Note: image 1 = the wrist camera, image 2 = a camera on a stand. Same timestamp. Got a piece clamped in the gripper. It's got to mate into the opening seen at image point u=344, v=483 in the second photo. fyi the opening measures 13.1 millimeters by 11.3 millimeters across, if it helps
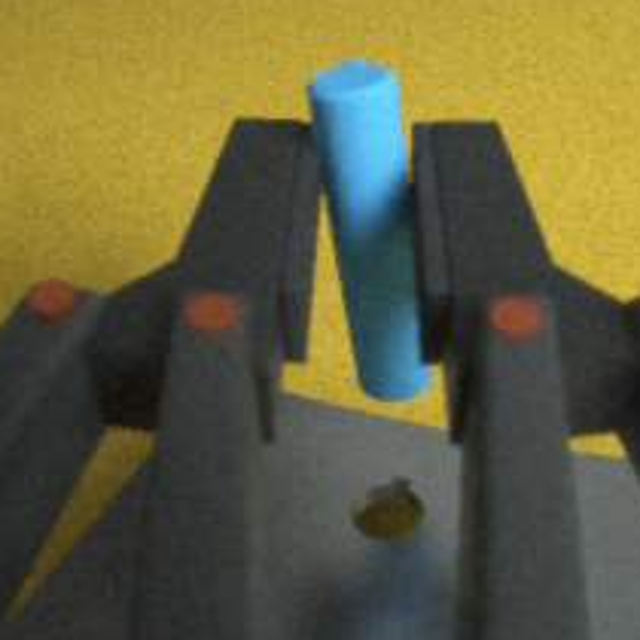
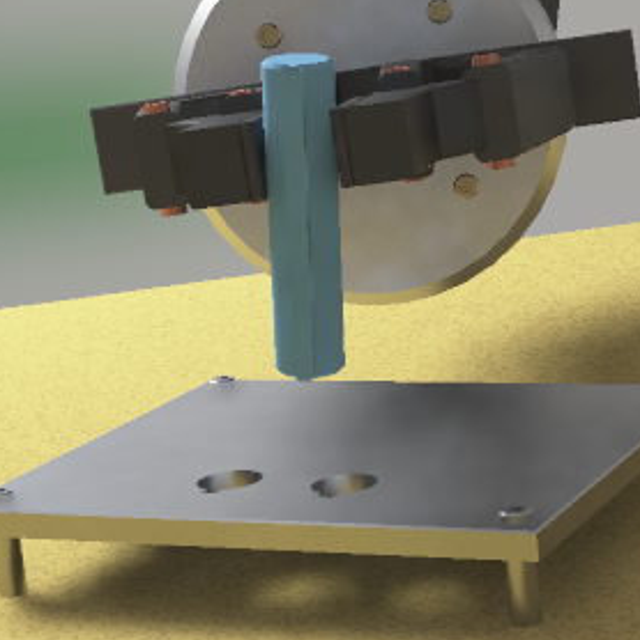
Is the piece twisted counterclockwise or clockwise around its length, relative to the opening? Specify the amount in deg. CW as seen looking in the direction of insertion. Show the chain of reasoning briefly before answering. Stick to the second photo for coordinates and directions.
Across its tip, its midline runs from (280, 369) to (340, 369)
Matched to the opening, that would run from (284, 366) to (337, 372)
So it's rolled about 20° counterclockwise
So: 20° counterclockwise
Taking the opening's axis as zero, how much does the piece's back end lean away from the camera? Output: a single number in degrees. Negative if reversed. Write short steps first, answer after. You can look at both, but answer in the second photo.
If it were straight, the piece would be seen about 77° from end-on
It's seen about 72° from end-on
Its back end leans 77 - 72 = 5° closer to the camera, so its tip points farther from the camera
So: -5
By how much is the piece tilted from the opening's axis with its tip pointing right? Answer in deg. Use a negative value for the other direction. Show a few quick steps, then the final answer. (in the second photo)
Tip at (310, 369)
30 mm back along its center line: (302, 185)
If it were straight, that would be at (289, 183)
The difference has a component of 13.0 px right
At about 6.47 px/mm, that's 13.0 / 6.47 = 2.0 mm
Its back end leans asin(2.0 / 30) = 4° that way, so its tip points left
So: -4
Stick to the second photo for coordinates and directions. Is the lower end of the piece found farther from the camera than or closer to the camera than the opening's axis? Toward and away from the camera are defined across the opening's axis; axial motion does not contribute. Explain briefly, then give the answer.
The second photo: tip at (310, 369), opening at (344, 483)
The first photo: tip at (395, 380), opening at (387, 512)
Let g be the gap along the axis, d the offset away from the second photo's camera, and s the offset to the right in the second photo
s ≈ -3.4 mm
In the second photo it looks 18.7 mm out along the axis: 0.96 g + 0.27 d = 18.7
In the first photo it looks 20.2 mm out along the axis: 0.55 g - 0.83 d - 0.09 s = 20.2
Solving: g = 22.1 mm, d = -9.3 mm
So: closer
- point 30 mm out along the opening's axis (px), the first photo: (380, 393)
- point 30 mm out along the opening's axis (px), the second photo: (325, 307)
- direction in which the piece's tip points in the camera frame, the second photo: [0.01, 0.95, 0.31]
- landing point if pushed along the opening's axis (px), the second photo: (325, 501)
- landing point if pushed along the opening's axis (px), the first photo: (399, 466)
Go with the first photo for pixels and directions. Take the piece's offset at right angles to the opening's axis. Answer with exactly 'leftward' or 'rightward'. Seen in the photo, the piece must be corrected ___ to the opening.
leftward
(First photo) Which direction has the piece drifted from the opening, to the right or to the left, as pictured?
It has drifted to the right.
